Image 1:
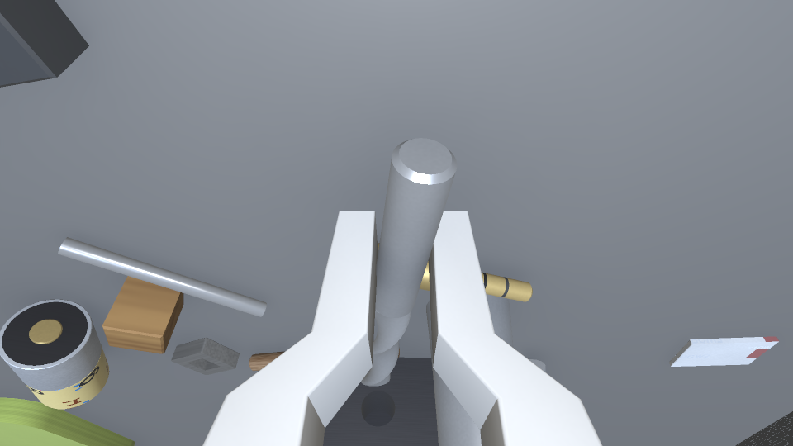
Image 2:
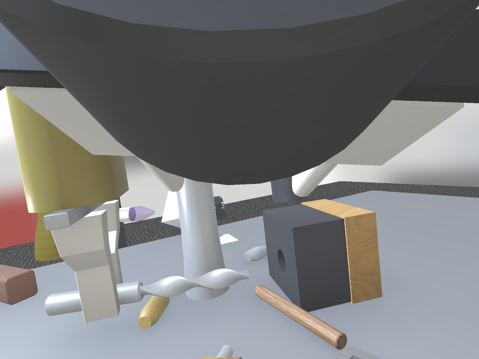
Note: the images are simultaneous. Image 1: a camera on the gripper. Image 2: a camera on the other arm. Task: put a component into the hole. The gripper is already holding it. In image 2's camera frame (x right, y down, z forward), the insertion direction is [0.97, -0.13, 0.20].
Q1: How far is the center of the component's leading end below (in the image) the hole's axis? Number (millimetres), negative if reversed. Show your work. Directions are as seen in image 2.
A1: Leading end at [247, 274], hole at [281, 260]
Gap along the axis ≈ 22.7 mm
Pushed straight in, it lands at [283, 267]
Its miss has a component of 6.9 px down in the image
Scale that way ≈ 1.68 px/mm
Offset = 6.9 / 1.68 = 4.1 mm
=> +4.1

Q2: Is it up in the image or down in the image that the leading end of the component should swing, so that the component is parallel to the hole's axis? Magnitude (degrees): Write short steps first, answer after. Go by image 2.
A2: Leading end at [247, 274]
50 mm back along its center line: [163, 287]
If it were straight, that would be at [163, 291]
The difference has a component of 3.8 px up in the image
At about 1.82 px/mm, that's 3.8 / 1.82 = 2.1 mm
Its back end leans asin(2.1 / 50) = 2° that way, so its leading end points down in the image
=> 2° up

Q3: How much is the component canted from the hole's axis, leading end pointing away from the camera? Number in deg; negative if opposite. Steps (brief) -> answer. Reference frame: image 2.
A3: If it were straight, the component would be seen about 80° from end-on
It's seen about 84° from end-on
Its back end leans 84 - 80 = 4° away from the camera, so its leading end points toward the camera
=> -4
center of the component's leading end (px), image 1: [375, 379]
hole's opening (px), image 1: [378, 408]
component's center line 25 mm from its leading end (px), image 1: [381, 354]
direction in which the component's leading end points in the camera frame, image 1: [-0.11, 0.63, 0.77]
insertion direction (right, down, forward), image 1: [-0.03, 0.64, 0.77]
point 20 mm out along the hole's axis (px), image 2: [250, 266]
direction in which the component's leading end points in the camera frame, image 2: [0.99, -0.12, 0.12]
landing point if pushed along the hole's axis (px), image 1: [375, 398]
